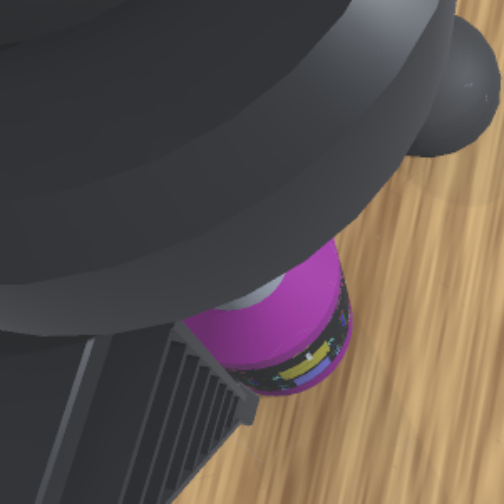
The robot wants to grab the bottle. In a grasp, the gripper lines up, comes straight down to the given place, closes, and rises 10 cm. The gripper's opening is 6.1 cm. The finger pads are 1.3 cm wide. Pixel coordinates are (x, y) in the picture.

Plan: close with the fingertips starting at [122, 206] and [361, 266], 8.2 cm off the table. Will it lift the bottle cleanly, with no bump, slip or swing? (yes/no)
yes
